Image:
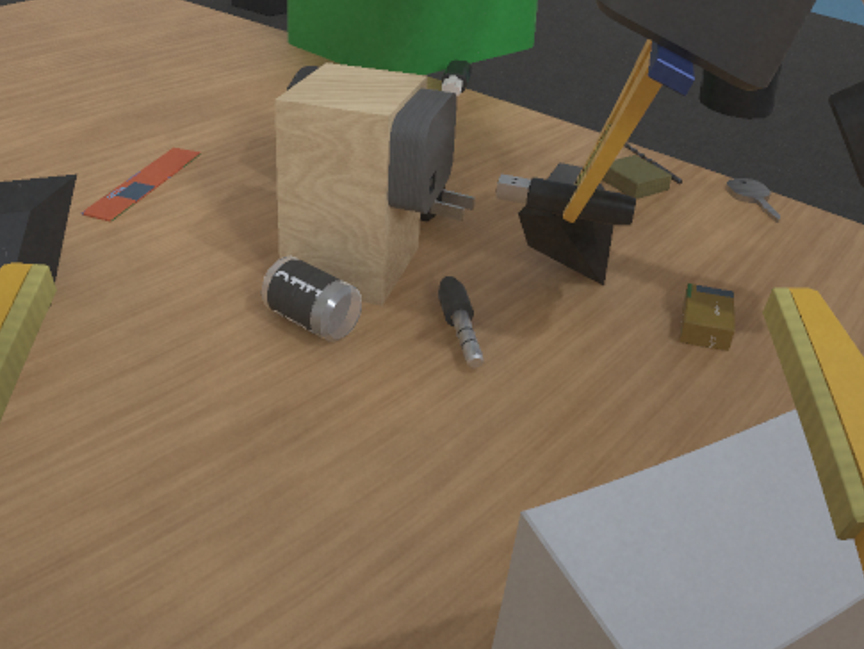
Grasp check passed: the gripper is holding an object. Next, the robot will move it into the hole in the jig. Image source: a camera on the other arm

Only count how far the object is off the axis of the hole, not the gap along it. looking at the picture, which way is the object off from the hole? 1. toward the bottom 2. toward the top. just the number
2
